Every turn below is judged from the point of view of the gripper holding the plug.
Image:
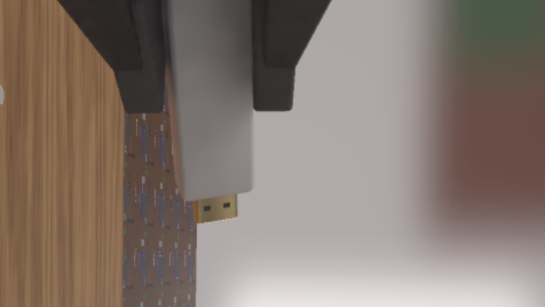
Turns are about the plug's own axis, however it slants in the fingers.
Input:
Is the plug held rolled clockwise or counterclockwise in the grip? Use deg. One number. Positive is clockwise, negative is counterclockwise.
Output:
-15
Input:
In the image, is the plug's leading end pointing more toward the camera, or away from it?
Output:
Away
